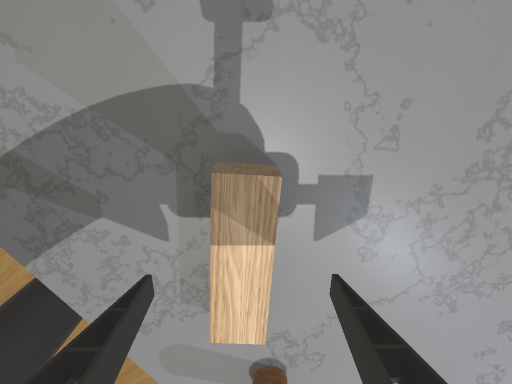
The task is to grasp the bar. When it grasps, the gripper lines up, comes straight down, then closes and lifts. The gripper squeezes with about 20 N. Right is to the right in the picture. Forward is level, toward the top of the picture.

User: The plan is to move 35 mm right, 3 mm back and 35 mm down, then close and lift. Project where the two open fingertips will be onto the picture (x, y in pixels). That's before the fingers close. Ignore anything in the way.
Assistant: (218, 256) and (363, 256)

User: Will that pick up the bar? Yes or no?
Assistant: No

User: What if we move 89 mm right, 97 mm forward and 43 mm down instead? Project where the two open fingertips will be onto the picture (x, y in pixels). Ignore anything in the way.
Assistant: (298, 112) and (463, 113)

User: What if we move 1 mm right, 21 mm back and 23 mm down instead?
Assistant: (170, 288) and (320, 287)

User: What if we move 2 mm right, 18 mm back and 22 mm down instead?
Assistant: (170, 285) and (321, 284)

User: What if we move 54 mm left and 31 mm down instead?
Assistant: (92, 256) and (243, 256)
